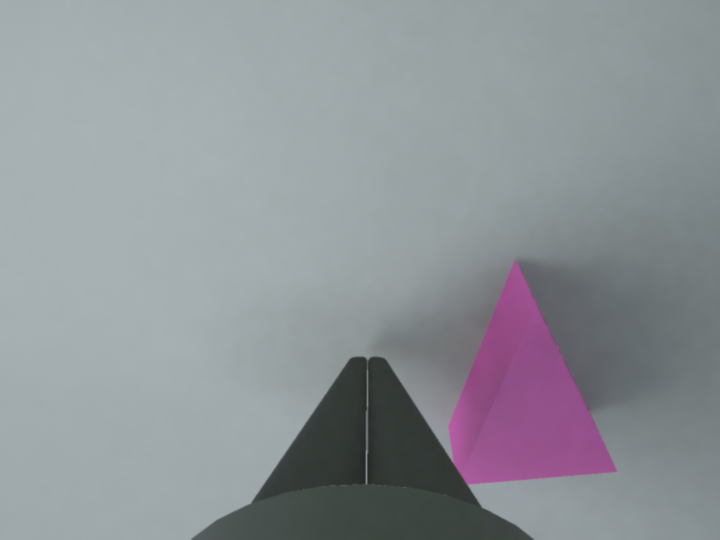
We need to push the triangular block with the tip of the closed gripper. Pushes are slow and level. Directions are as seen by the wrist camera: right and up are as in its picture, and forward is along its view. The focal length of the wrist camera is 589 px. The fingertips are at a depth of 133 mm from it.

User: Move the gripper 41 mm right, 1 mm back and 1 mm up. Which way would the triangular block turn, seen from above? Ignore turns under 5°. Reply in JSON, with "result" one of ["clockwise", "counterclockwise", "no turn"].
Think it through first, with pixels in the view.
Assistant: The push goes from (367, 362) to (550, 360).
In the view, it goes mostly right.
The center of mass is at (526, 398). Projected to the push's height, it's at (522, 387).
The push's line passes above the center of mass.
Pushing right, above the center of mass, turns it clockwise.
Answer: {"result": "clockwise"}

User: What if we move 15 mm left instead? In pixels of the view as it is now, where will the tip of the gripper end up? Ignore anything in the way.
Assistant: (299, 362)
